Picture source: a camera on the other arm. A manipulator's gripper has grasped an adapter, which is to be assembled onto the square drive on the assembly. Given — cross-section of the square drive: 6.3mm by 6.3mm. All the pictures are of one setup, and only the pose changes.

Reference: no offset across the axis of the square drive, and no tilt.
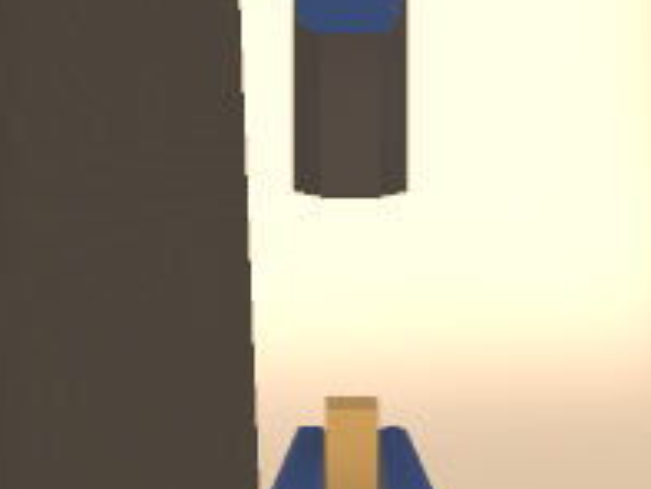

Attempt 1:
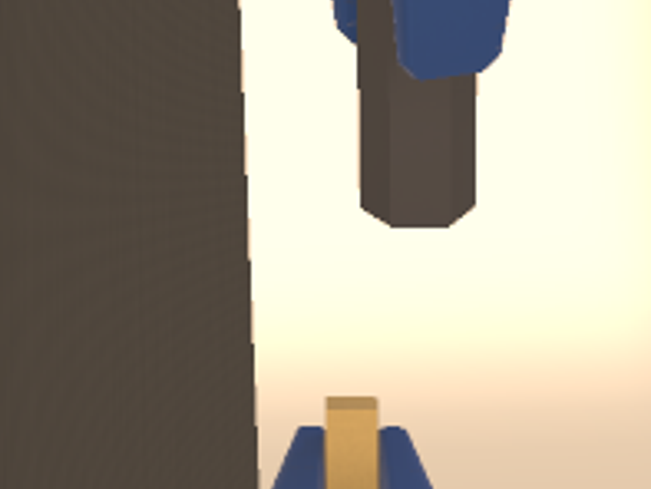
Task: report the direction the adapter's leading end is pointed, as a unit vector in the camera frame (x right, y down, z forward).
[0.04, 0.96, 0.27]

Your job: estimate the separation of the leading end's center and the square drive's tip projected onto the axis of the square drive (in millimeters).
24 mm
